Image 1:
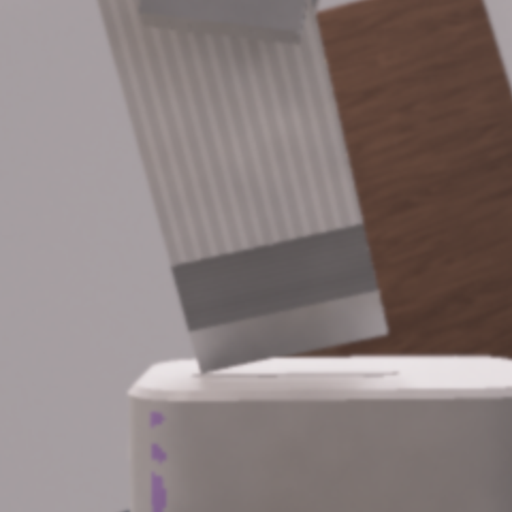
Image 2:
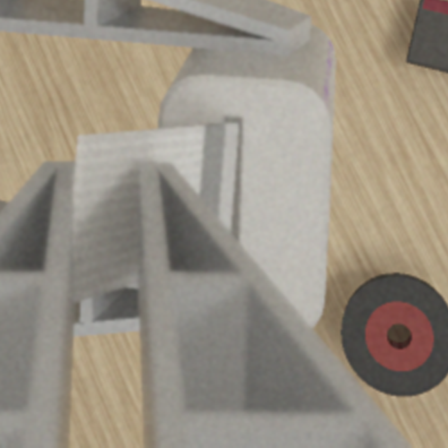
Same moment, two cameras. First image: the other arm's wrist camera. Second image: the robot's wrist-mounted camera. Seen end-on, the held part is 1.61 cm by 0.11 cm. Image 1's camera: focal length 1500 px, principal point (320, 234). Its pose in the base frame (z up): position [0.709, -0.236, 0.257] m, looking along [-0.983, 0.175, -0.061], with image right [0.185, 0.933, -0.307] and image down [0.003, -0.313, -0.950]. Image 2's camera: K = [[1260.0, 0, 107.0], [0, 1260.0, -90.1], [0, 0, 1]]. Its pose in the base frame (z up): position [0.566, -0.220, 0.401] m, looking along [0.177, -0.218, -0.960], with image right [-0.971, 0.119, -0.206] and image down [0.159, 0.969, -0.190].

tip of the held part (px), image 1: (293, 351)
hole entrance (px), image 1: (295, 374)
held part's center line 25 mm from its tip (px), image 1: (222, 67)
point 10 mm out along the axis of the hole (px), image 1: (294, 256)
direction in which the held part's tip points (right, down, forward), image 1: [0.22, 0.92, 0.34]
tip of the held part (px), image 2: (229, 187)
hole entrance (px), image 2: (231, 183)
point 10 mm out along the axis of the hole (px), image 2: (223, 211)
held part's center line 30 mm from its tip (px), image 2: (116, 210)
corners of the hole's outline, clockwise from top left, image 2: (225, 117), (241, 118), (237, 249), (221, 248)
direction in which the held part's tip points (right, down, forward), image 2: [0.47, 0.11, 0.87]
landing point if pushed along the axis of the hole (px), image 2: (231, 182)
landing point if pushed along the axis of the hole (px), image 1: (294, 374)
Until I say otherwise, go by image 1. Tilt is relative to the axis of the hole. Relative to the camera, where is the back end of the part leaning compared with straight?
Toward the camera
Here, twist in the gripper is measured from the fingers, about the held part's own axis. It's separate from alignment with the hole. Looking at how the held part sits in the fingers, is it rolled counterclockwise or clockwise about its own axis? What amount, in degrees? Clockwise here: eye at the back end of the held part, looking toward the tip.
clockwise, 5.4°
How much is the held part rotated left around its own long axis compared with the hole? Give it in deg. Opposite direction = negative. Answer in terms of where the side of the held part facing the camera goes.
0.0
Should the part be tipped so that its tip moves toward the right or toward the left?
Its tip should move toward the left.
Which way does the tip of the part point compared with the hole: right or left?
Right
